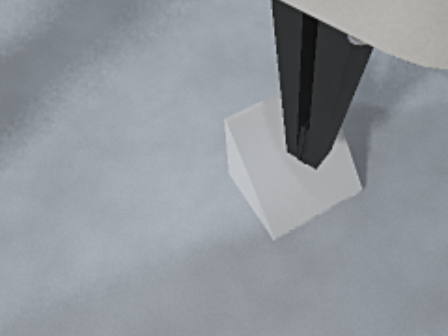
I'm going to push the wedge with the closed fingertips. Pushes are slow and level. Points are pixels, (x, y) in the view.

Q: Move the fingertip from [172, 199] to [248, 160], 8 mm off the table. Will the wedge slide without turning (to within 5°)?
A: No.

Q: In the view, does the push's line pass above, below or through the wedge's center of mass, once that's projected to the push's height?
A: Above it

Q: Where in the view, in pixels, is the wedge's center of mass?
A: [289, 156]

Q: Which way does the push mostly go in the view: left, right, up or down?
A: right
